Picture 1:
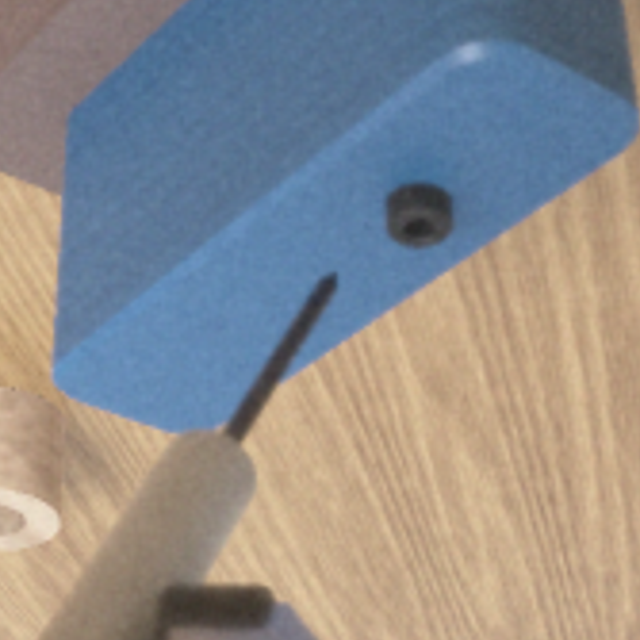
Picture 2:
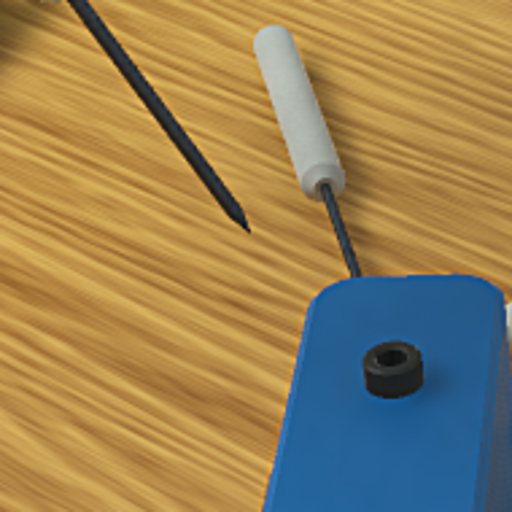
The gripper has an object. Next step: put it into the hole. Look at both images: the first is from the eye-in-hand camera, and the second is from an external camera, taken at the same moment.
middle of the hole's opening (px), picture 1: (420, 231)
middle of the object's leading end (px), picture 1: (335, 272)
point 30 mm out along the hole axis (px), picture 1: (434, 492)
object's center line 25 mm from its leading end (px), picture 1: (252, 404)
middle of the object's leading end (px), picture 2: (250, 232)
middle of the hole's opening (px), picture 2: (391, 355)
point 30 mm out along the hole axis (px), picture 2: (367, 130)
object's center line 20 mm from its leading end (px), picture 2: (145, 92)
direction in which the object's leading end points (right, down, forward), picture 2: [0.55, 0.79, 0.25]
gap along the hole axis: 14.1 mm
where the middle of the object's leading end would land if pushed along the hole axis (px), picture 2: (264, 334)
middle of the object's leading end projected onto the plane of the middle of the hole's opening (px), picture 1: (332, 150)
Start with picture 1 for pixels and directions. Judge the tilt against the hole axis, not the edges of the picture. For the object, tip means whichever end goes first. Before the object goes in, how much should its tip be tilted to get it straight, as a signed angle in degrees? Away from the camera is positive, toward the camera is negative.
-30°
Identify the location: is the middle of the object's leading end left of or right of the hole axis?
left
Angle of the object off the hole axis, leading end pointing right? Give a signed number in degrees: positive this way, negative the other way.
+16
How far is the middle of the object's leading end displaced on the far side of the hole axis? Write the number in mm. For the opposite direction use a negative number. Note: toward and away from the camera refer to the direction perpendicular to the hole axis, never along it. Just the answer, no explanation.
-14.2
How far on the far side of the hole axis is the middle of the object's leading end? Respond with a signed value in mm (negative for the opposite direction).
-14.2
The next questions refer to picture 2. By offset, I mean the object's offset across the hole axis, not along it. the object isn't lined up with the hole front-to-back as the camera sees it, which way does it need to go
forward, toward the camera
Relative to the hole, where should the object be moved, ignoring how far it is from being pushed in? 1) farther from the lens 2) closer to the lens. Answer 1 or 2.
2
